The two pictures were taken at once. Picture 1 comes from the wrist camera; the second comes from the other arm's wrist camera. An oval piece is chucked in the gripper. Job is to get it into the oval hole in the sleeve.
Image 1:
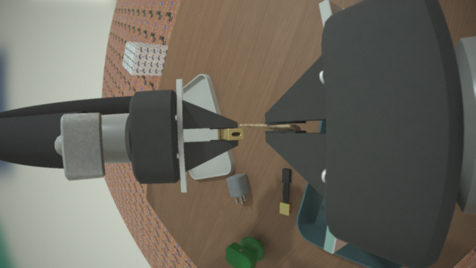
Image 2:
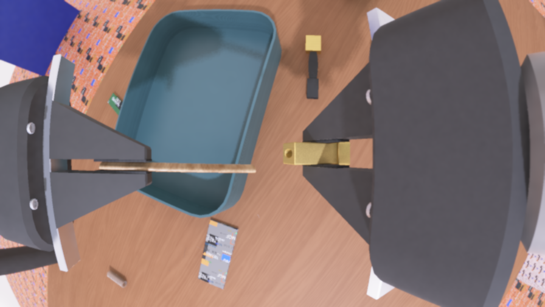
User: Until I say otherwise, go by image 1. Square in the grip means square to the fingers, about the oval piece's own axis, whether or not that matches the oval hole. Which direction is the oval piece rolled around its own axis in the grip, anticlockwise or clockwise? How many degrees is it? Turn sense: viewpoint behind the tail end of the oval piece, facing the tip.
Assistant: Can't tell exactly from this view: somewhere between 22° clockwise and 8° anticlockwise. A closer look or another angle would help.
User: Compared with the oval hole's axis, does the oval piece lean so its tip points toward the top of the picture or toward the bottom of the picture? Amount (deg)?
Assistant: 2° up
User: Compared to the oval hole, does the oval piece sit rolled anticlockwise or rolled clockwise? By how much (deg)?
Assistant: Hard to tell from this view: probably between 23° clockwise and 7° anticlockwise. I'd look again from closer, or from another side.
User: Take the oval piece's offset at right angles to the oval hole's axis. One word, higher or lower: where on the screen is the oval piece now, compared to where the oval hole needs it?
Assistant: higher
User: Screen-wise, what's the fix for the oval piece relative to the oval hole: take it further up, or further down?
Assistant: Take it further down on the screen.
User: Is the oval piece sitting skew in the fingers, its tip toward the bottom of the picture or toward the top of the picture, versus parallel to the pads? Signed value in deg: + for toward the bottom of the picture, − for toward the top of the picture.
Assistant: -2
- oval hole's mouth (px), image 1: (236, 134)
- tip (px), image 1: (243, 126)
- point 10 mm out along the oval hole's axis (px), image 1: (240, 134)
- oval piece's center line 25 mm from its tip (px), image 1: (256, 126)
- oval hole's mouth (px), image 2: (288, 153)
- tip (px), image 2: (254, 168)
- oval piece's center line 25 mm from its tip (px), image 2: (200, 167)
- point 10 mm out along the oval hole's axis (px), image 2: (269, 153)
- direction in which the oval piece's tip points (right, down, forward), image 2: [0.94, 0.03, 0.33]
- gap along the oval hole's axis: 17 mm
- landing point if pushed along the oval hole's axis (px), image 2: (288, 167)
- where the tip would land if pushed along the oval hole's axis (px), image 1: (236, 126)
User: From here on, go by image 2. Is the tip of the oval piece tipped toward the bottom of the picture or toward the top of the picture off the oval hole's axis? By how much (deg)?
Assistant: 1° down
